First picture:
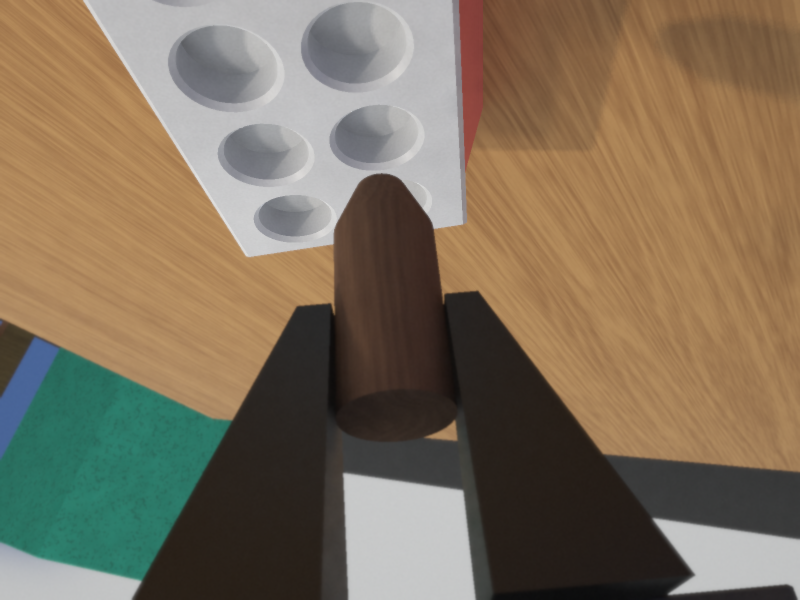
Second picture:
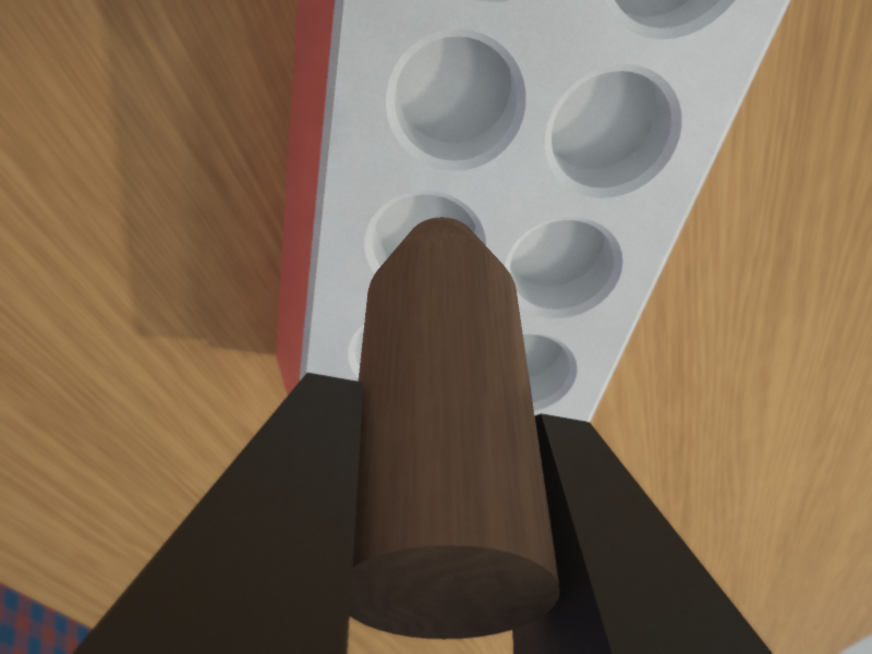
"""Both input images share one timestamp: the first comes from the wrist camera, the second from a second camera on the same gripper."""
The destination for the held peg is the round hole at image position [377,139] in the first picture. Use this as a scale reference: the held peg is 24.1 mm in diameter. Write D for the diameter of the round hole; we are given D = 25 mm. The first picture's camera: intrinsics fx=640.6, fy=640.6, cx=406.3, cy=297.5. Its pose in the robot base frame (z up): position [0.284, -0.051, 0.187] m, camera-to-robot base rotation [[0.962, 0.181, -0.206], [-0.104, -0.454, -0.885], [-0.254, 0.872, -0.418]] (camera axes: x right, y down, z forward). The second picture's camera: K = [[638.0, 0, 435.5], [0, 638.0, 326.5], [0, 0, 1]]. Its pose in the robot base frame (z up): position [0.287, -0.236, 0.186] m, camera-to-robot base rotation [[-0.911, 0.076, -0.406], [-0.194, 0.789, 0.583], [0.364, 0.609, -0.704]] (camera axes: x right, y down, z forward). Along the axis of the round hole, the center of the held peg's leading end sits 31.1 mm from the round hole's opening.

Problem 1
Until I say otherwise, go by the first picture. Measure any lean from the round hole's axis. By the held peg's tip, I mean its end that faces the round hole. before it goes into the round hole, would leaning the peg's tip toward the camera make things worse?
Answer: no
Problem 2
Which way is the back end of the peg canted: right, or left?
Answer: It's canted left.
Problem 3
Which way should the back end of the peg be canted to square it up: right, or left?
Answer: It should be canted right.
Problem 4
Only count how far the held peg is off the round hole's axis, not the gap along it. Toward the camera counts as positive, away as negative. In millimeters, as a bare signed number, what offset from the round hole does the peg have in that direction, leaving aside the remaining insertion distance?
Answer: 15.6
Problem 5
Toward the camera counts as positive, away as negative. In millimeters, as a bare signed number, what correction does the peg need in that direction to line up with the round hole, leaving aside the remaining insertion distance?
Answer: -15.6
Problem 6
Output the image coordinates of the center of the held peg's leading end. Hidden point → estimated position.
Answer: (380, 191)
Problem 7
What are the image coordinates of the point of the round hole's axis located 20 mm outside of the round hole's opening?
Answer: (383, 193)
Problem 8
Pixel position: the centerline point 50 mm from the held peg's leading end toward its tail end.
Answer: (393, 364)
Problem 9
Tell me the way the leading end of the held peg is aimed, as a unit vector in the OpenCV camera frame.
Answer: [-0.07, -0.81, 0.58]
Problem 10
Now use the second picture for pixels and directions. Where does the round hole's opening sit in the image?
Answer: (456, 104)
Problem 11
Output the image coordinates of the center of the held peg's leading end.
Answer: (441, 247)
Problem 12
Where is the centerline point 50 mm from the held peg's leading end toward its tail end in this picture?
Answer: (445, 499)
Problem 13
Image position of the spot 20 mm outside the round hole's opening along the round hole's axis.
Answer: (460, 140)
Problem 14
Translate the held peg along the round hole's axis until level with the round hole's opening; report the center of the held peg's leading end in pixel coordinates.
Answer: (438, 176)
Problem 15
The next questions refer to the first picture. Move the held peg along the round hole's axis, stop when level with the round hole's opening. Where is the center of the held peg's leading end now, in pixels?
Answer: (370, 101)
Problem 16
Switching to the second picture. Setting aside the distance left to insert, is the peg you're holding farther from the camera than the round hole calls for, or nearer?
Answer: Farther
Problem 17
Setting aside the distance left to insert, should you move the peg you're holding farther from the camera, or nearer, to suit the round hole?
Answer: Nearer
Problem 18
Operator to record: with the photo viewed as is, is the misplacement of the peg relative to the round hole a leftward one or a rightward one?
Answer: Leftward
